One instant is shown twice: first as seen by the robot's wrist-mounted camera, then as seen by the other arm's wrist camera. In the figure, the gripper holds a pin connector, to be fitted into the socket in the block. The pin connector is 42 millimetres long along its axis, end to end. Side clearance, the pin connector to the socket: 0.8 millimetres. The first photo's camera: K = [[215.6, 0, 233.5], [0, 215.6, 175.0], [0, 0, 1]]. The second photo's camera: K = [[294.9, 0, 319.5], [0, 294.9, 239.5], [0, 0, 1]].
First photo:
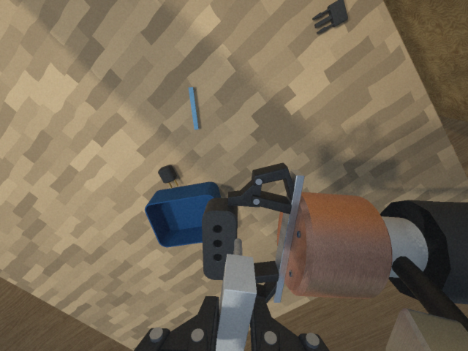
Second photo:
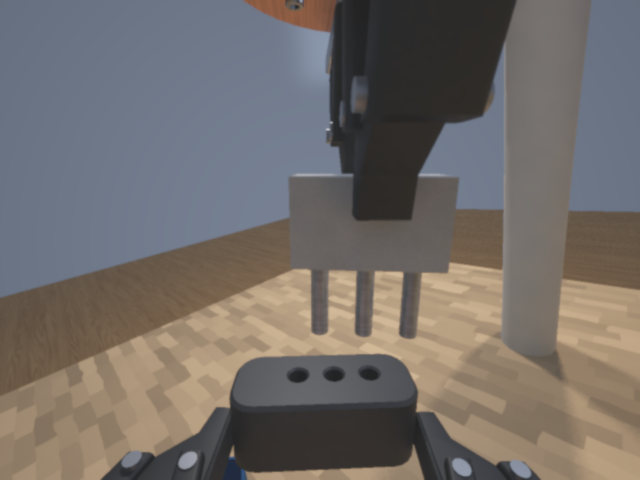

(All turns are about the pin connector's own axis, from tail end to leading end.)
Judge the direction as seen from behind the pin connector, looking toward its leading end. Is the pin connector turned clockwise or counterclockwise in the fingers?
clockwise
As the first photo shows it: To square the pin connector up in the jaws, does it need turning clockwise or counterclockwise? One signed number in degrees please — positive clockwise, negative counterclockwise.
-7.1
